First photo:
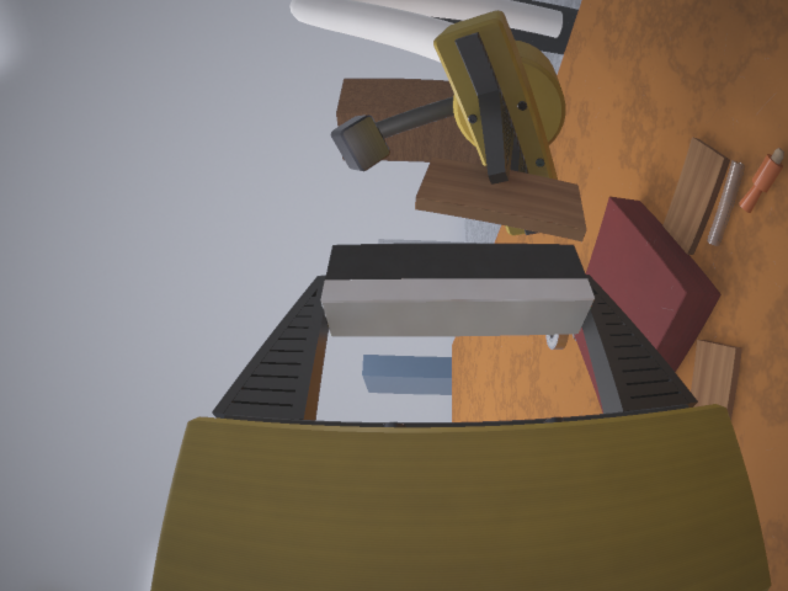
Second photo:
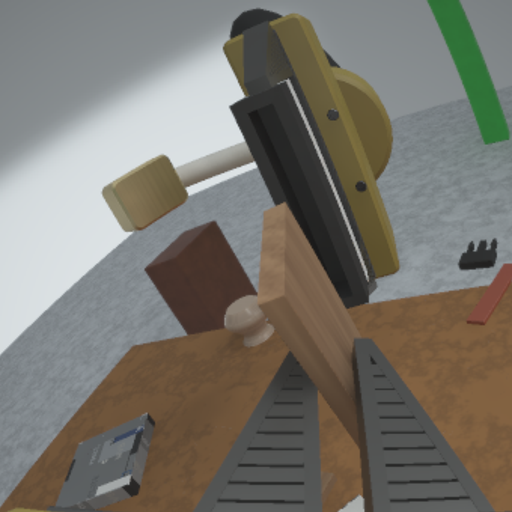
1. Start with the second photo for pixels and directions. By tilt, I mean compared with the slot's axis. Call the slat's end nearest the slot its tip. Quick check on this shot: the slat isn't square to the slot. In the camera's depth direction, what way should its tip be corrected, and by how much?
Away from the camera, 10°
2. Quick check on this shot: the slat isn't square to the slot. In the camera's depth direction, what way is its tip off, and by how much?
Toward the camera, 10°
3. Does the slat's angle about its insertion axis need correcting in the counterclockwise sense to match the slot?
No.
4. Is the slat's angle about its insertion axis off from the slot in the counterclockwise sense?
Yes.
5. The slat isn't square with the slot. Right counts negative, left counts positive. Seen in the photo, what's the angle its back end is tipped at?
-8°
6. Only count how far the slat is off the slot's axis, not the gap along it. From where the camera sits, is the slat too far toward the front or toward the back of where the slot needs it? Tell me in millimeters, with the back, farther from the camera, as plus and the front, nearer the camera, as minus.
+16.2 mm
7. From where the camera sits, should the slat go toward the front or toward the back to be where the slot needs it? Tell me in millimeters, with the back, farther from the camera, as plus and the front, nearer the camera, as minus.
-16.2 mm
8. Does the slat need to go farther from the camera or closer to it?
Closer to the camera, by 16.2 mm.
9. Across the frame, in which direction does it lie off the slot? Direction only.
right
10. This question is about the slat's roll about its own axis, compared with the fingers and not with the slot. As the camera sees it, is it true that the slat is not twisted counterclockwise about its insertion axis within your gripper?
No
